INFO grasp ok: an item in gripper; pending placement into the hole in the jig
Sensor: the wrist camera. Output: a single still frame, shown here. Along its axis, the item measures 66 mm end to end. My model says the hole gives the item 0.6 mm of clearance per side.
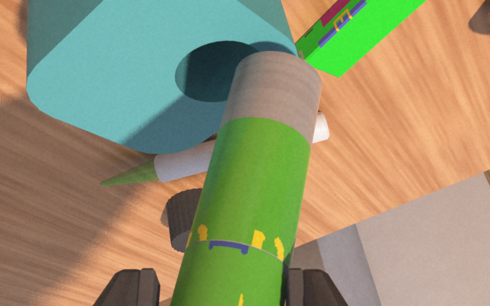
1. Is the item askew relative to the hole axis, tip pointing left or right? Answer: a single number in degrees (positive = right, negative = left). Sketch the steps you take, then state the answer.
Tip at (278, 80)
30 mm back along its center line: (250, 206)
If it were straight, that would be at (314, 206)
The difference has a component of 62.0 px left
At about 5.54 px/mm, that's 62.0 / 5.54 = 11.2 mm
Its back end leans asin(11.2 / 30) = 22° that way, so its tip points right
=> +22
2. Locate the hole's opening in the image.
(220, 73)
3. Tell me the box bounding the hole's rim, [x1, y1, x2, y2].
[175, 40, 264, 102]
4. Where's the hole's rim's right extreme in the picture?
(264, 62)
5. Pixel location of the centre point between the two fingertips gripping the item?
(222, 275)
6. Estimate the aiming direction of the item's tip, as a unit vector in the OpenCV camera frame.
[0.20, -0.82, 0.54]
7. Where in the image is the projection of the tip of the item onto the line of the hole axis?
(225, 95)
